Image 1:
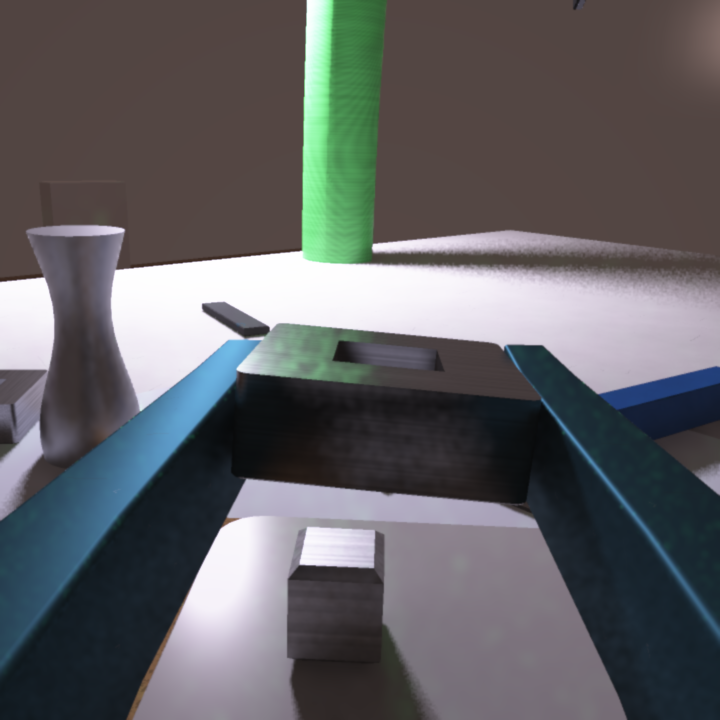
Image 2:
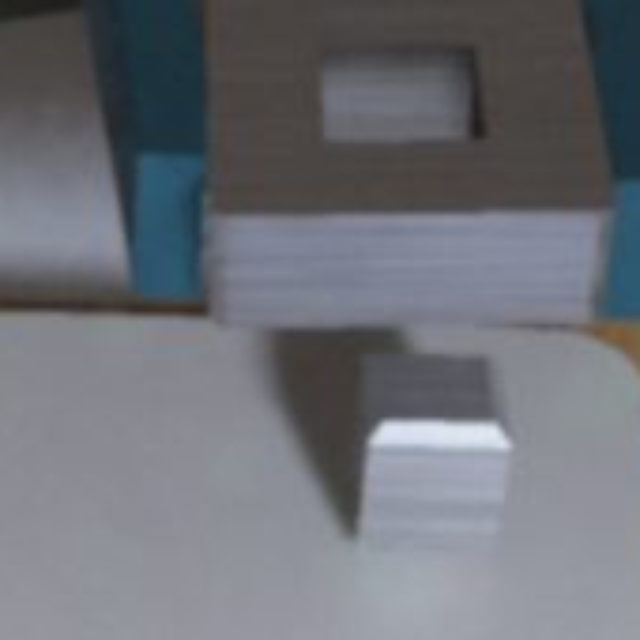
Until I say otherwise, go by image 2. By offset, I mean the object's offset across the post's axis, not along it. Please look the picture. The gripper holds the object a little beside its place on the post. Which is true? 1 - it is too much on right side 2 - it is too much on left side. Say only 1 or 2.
2
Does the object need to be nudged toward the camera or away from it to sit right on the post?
Toward it
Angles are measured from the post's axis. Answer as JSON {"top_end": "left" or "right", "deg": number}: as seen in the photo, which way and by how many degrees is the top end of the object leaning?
{"top_end": "left", "deg": 3}
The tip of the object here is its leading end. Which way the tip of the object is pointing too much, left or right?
It points too much to the right.
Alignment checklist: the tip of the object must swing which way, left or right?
left
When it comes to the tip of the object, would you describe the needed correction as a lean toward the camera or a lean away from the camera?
Toward
